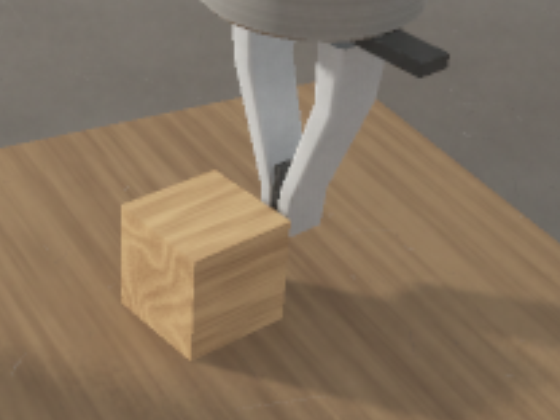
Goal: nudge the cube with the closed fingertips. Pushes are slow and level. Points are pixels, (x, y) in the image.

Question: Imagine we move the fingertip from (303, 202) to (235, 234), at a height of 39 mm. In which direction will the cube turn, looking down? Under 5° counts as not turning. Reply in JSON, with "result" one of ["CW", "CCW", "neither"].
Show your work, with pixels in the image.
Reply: In the image, it goes mostly left.
The center of mass is at (203, 262). Projected to the push's height, it's at (204, 226).
The push's line passes below the center of mass.
Pushing left, below the center of mass, turns it clockwise.
Answer: {"result": "CW"}
